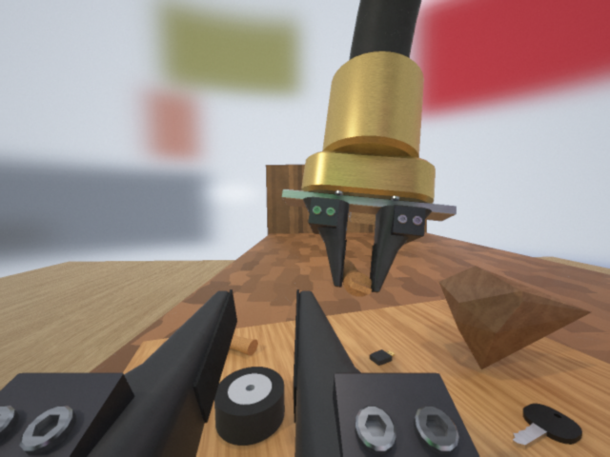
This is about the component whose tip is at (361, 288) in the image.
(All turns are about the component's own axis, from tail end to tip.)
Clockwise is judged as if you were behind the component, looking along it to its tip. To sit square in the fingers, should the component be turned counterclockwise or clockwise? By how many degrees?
clockwise, 16 deg

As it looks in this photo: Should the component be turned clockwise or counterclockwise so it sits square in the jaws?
counterclockwise
